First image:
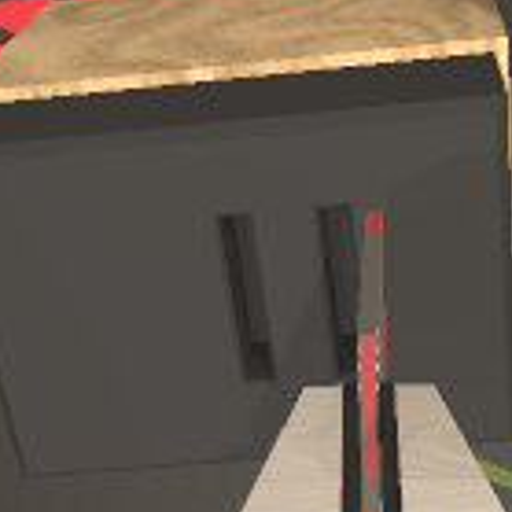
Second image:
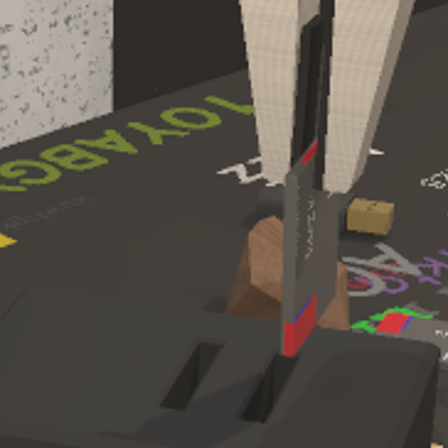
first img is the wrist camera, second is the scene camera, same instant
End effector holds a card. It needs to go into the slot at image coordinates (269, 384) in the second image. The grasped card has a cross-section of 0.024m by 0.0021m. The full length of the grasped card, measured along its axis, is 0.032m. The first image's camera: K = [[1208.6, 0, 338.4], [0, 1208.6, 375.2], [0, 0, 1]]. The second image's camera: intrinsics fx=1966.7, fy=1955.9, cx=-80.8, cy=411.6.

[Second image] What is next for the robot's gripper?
Roll the card 5 degrees anticlockwise, as seen from its tail end. Move the card 5.9 mm to the left and 3.3 mm toward the viewer. Then slide it straight in.
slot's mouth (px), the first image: [342, 294]
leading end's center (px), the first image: [375, 294]
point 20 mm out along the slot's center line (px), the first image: [338, 364]
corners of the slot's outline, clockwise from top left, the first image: [317, 210], [347, 207], [366, 373], [338, 375]
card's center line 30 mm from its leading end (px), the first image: [369, 421]
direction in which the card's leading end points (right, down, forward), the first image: [0.05, -0.52, 0.85]
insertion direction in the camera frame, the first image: [0.03, -0.50, 0.87]
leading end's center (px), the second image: [309, 325]
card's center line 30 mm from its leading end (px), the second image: [313, 159]
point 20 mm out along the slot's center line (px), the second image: [275, 277]
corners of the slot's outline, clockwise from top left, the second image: [275, 349], [299, 352], [263, 421], [238, 417]
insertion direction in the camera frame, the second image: [0.04, 0.88, 0.48]
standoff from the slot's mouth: 9.9 mm
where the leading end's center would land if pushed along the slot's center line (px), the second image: [305, 377]
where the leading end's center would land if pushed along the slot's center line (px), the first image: [375, 263]

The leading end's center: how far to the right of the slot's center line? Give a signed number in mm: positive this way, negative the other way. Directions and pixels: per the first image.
4.5

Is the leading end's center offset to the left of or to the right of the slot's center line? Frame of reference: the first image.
right
